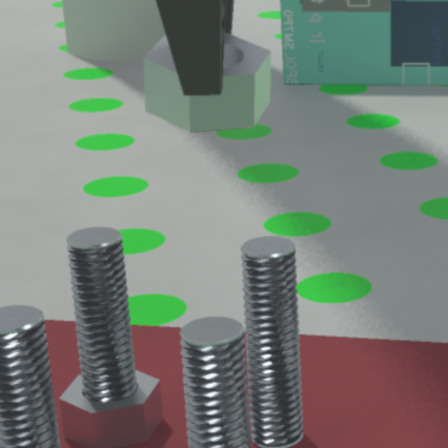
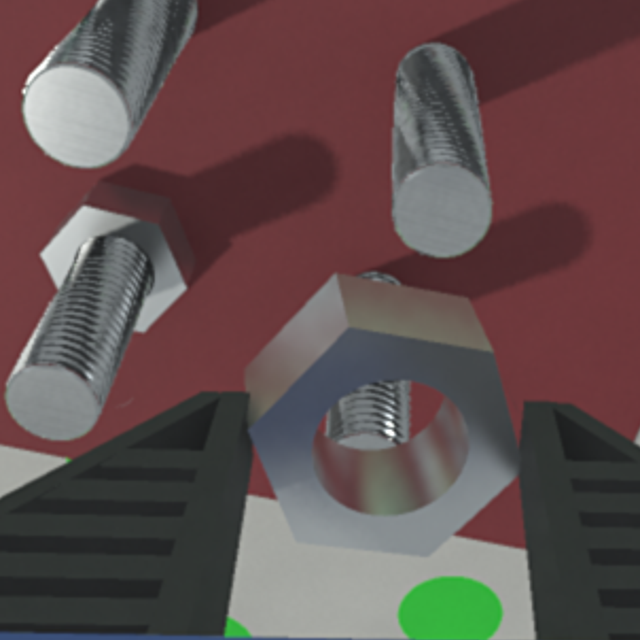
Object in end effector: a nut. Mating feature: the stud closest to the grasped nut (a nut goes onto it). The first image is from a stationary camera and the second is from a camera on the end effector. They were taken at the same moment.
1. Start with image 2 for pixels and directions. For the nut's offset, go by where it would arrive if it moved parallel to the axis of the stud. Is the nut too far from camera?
No
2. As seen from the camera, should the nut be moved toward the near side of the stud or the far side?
far
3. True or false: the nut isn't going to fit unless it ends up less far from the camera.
False
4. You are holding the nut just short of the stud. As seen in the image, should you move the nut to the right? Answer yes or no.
Yes
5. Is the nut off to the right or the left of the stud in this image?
The left
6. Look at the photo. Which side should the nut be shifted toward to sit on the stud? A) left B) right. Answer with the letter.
B
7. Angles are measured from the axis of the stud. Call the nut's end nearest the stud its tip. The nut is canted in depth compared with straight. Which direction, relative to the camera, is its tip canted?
Away from the camera
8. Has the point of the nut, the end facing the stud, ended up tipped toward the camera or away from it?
Away from it
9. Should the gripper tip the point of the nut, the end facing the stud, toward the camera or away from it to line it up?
Toward the camera
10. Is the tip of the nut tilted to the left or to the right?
The tip is tilted to the left.
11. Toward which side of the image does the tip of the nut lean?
Left
